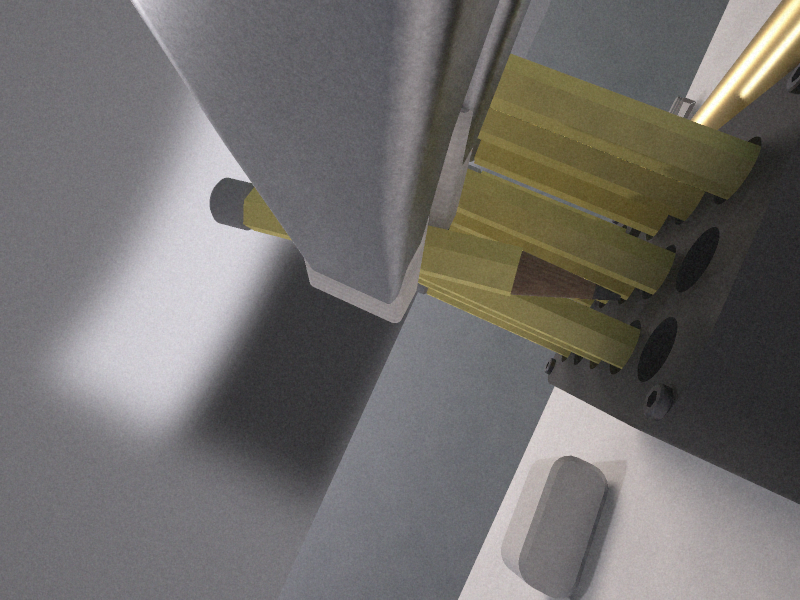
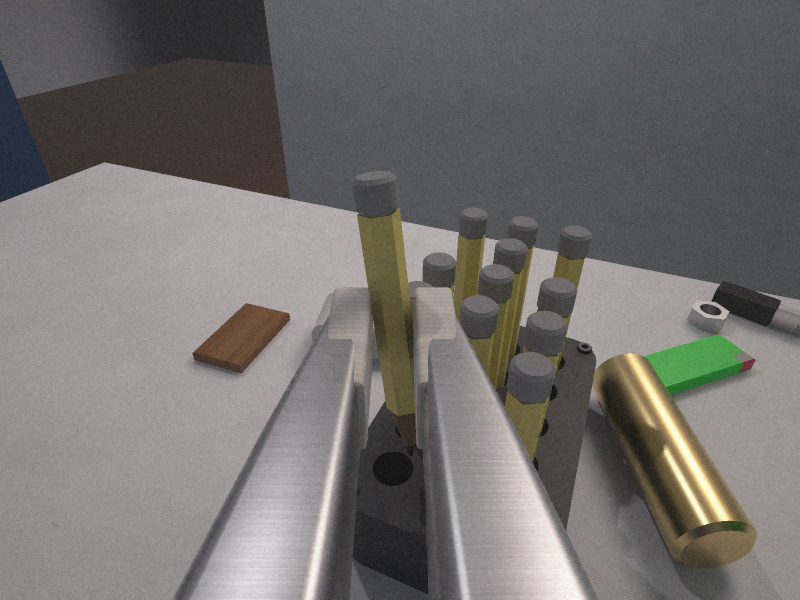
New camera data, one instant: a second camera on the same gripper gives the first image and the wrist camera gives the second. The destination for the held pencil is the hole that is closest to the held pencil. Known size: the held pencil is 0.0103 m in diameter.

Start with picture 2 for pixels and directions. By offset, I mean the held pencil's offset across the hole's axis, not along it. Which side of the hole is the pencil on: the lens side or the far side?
the lens side

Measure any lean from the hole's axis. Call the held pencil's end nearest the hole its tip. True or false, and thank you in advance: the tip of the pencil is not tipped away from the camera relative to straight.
True

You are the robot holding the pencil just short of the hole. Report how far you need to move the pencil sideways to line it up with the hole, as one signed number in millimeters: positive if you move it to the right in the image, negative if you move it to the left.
-5.6 mm

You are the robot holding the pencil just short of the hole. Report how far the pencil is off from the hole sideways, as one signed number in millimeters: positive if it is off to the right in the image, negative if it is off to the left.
+5.6 mm

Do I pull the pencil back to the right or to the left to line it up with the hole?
left

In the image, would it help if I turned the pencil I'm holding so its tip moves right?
No
